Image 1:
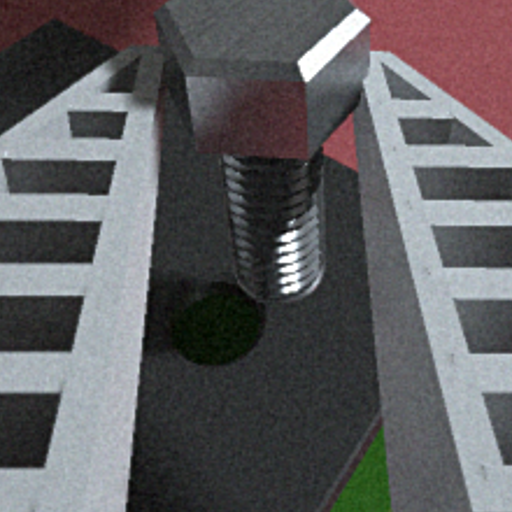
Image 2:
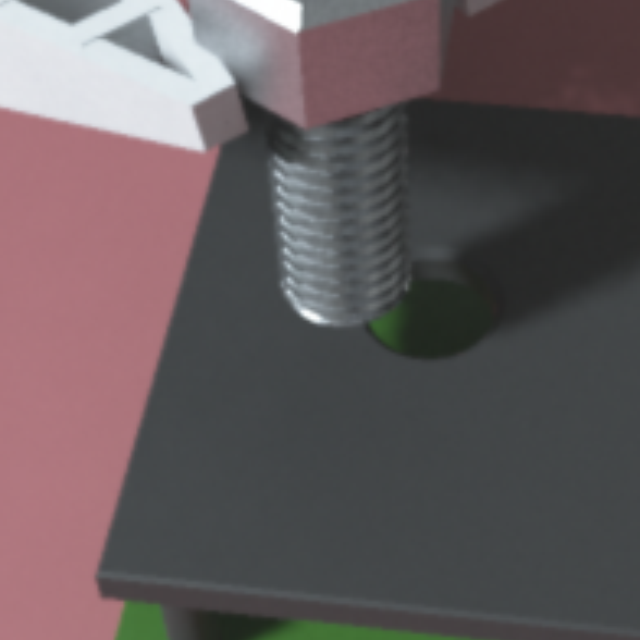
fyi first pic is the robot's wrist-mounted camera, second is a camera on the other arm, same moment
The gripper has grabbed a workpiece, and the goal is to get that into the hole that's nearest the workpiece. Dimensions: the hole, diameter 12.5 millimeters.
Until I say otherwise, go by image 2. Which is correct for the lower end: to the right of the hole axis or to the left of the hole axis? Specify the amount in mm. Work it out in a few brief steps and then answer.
Lower end at (346, 279), hole at (431, 301)
Gap along the axis ≈ 9.7 mm
Pushed straight in, it lands at (350, 345)
Its miss has a component of 82.7 px to the left
Scale that way ≈ 10.46 px/mm
Offset = 82.7 / 10.46 = 7.9 mm
Final answer: 7.9 mm left
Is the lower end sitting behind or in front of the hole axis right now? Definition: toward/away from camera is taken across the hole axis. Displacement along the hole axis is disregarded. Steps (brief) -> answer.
Image 2: lower end at (346, 279), hole at (431, 301)
Image 1: lower end at (279, 266), hole at (213, 317)
Let g be the gap along the axis, d the offset away from image 2's camera, and s the offset to the right in image 2
s ≈ -7.9 mm
In image 2 it looks 2.1 mm out along the axis: 0.63 g + 0.77 d + 0.03 s = 2.1
In image 1 it looks 4.3 mm out along the axis: 0.54 g - 0.64 d + 0.54 s = 4.3
Solving: g = 9.9 mm, d = -5.0 mm
Final answer: in front
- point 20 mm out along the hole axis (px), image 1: (197, 221)
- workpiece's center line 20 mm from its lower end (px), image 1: (270, 157)
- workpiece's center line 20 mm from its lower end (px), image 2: (335, 123)
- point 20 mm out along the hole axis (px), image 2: (429, 157)
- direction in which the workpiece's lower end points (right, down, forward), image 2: [0.01, 0.68, 0.74]
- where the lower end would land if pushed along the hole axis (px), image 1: (282, 310)
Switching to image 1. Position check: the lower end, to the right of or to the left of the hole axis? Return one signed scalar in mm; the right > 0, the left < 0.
9.3
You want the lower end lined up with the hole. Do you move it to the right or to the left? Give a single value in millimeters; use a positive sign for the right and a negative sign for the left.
-9.3
